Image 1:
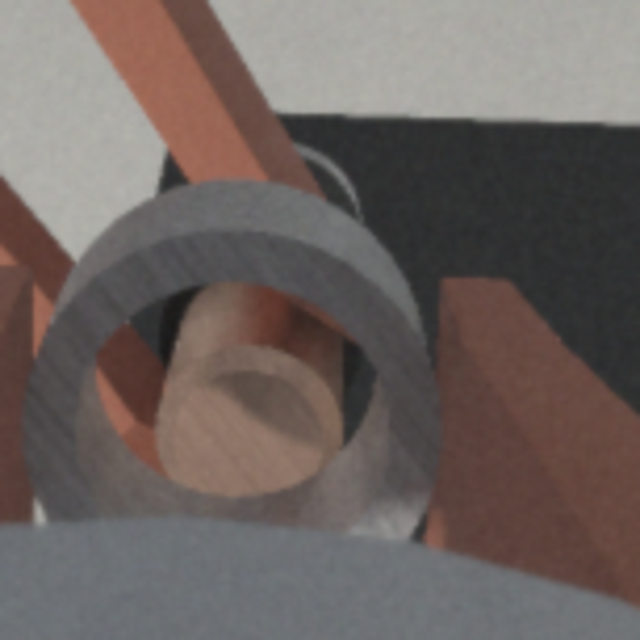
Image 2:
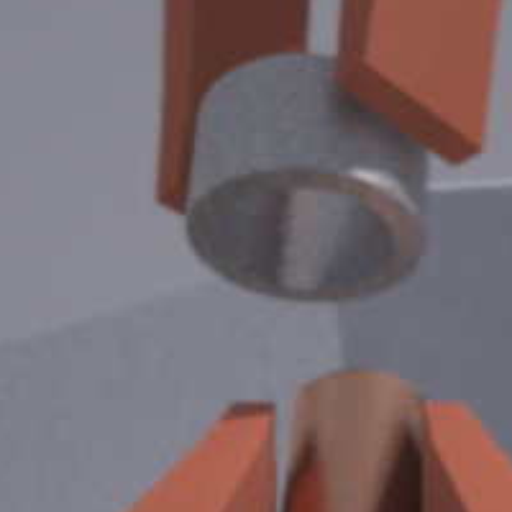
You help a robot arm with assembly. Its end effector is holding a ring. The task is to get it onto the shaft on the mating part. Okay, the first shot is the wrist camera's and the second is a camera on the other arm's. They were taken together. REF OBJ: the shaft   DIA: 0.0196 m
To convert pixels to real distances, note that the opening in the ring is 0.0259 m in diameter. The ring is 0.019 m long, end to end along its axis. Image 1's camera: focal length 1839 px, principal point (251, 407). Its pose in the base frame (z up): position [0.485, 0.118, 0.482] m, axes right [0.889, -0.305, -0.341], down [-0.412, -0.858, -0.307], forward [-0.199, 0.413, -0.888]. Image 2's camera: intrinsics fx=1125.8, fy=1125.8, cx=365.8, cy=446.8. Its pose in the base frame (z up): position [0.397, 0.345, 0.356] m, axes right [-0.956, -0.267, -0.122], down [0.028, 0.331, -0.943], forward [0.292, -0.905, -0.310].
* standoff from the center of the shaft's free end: 17.9 mm
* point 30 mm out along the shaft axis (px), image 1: (231, 568)
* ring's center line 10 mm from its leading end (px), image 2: (310, 184)
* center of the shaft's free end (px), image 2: (363, 393)
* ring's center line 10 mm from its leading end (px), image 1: (234, 400)
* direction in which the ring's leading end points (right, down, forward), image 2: [-0.05, 0.92, -0.39]
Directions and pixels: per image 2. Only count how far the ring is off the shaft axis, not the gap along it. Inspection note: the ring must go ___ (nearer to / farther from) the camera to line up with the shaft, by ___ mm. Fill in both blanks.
Farther from, 10.0 mm
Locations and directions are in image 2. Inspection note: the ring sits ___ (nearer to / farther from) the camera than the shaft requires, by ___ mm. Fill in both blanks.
Nearer to, 10.0 mm
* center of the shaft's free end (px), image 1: (248, 441)
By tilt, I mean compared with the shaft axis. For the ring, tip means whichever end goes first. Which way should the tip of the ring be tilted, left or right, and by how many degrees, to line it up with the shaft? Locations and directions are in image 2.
Left, 2 degrees
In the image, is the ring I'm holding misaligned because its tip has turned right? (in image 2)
Yes
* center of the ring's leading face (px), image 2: (305, 242)
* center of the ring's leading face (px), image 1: (236, 364)
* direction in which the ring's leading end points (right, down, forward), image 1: [0.01, -0.33, 0.94]
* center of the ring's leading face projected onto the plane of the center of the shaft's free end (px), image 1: (245, 305)
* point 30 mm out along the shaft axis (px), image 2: (381, 219)
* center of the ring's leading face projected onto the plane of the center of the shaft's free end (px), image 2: (291, 353)
